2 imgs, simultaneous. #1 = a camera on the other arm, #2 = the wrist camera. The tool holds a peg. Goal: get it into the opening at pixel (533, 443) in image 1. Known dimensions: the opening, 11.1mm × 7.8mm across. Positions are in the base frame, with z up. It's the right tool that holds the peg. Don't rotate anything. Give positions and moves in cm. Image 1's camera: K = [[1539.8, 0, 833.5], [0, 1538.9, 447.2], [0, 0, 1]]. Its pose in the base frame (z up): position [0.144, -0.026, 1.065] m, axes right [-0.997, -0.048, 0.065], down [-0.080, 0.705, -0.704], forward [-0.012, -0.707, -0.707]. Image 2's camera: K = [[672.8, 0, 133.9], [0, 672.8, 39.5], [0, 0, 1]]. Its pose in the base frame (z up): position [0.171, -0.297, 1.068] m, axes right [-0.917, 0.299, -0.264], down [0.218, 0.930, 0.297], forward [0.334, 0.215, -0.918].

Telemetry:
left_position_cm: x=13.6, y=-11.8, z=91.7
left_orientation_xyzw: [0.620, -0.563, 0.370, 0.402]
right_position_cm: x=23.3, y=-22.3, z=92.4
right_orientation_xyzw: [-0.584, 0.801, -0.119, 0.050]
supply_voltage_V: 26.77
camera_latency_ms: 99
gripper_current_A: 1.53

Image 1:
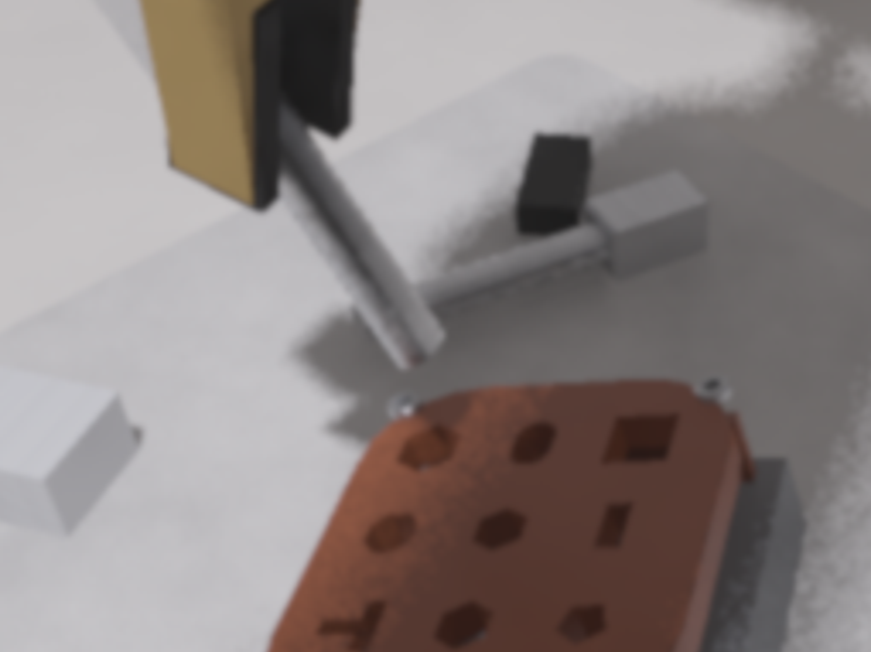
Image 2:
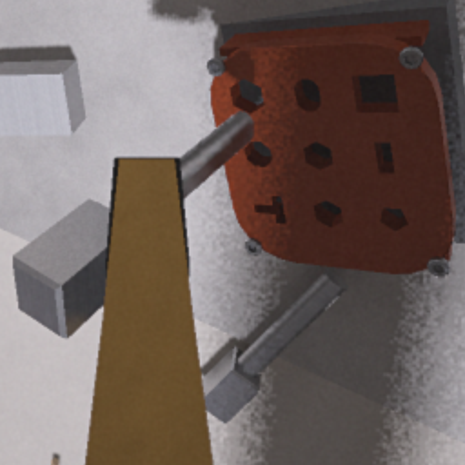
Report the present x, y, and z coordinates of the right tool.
x=23.3, y=-22.3, z=92.4

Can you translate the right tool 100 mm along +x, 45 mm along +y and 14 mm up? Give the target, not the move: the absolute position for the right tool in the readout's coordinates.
x=33.3, y=-17.8, z=93.8

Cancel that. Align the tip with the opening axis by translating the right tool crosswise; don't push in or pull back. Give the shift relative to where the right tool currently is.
x=-1.2, y=0.1, z=0.3
